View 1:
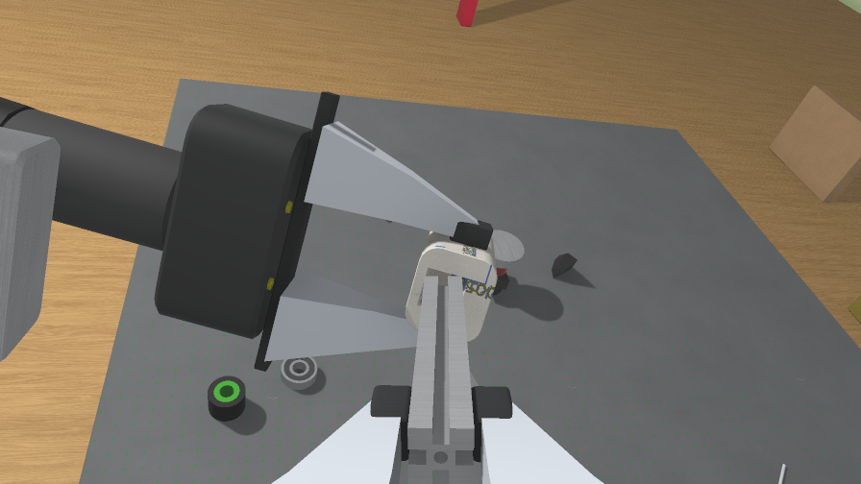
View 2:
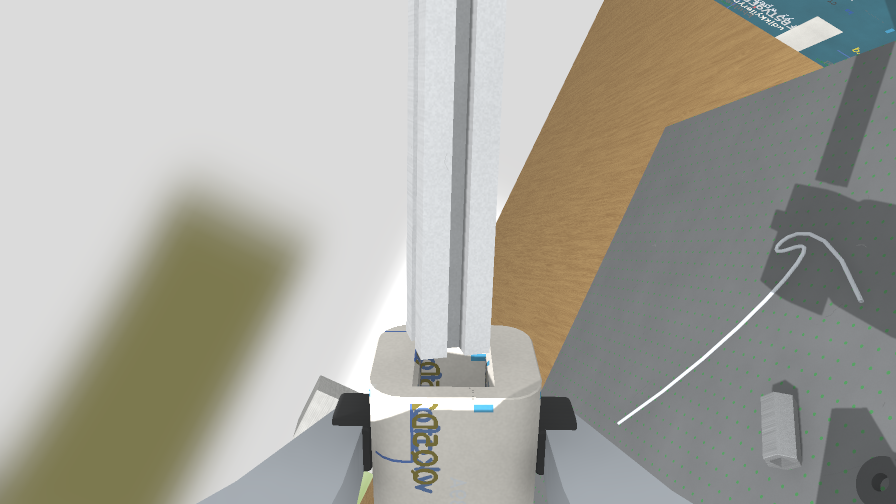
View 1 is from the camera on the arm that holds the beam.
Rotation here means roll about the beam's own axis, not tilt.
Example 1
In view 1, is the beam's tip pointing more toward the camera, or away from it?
away
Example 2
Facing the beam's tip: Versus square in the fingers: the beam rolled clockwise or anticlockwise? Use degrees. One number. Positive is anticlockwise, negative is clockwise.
0.0
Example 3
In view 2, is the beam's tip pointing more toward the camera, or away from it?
away
